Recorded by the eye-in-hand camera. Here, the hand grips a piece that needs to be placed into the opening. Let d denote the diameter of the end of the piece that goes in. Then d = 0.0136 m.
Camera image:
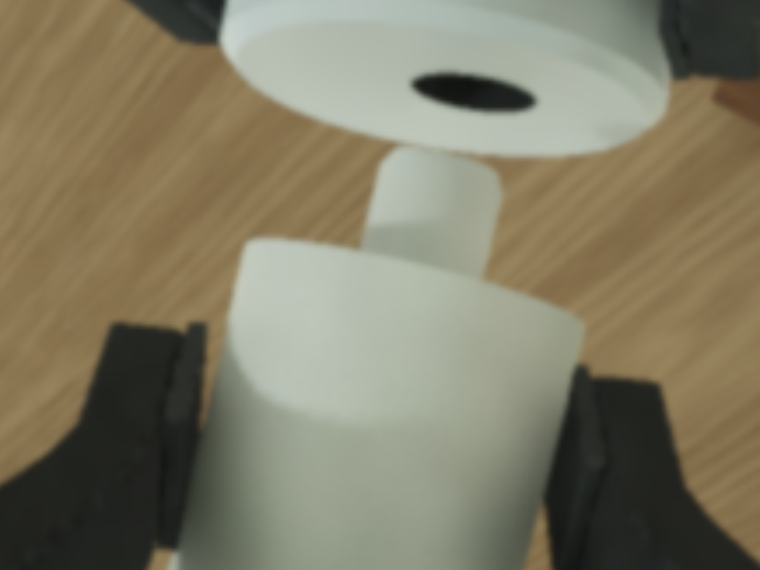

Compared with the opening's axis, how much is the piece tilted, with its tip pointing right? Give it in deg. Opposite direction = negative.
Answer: 4.7

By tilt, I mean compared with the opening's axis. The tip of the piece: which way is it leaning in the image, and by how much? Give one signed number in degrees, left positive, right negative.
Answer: -4.7°

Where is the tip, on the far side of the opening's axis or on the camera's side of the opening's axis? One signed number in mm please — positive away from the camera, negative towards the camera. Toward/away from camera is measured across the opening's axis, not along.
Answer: -2.2

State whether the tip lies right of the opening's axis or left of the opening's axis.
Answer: Left

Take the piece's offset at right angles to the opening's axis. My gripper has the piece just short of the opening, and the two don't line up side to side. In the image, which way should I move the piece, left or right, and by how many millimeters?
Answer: Right, 1.9 mm
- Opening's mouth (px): [473, 93]
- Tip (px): [445, 164]
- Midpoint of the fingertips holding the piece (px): [381, 406]
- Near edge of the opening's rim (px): [477, 74]
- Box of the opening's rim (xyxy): [410, 72, 537, 113]
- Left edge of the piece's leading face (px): [393, 152]
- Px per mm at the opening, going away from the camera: 2.6
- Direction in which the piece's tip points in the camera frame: [0.23, -0.96, 0.16]
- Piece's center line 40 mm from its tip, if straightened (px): [387, 533]
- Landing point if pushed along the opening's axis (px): [457, 85]
